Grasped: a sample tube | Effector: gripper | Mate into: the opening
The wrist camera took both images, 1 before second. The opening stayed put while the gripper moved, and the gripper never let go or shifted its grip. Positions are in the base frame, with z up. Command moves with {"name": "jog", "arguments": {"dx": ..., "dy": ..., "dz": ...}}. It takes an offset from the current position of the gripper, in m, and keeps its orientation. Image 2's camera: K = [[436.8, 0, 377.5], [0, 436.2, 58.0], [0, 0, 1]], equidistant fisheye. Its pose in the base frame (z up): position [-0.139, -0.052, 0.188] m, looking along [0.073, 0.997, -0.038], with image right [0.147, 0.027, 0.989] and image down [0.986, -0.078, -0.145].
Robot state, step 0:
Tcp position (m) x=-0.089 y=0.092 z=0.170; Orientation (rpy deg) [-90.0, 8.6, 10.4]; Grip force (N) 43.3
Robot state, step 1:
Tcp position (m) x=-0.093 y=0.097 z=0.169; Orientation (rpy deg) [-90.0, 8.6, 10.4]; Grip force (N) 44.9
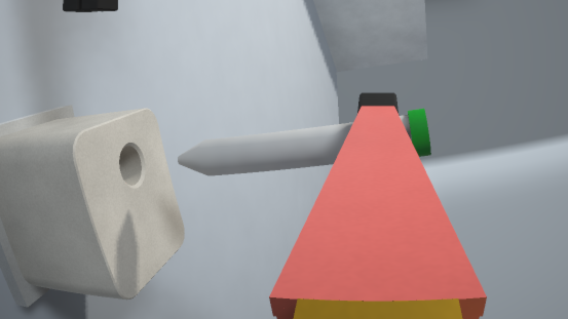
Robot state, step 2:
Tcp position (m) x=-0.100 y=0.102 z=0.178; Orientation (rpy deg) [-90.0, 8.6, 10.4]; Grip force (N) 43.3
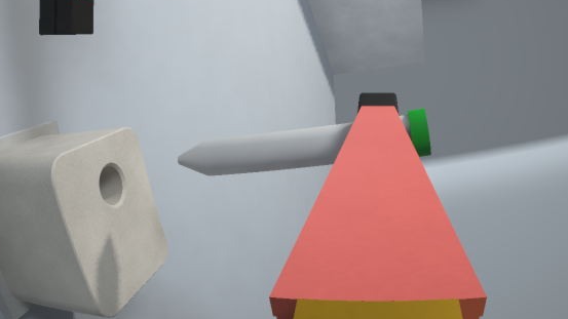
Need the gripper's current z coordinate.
0.178
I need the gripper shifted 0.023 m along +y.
{"name": "jog", "arguments": {"dx": 0.000, "dy": 0.023, "dz": 0.000}}
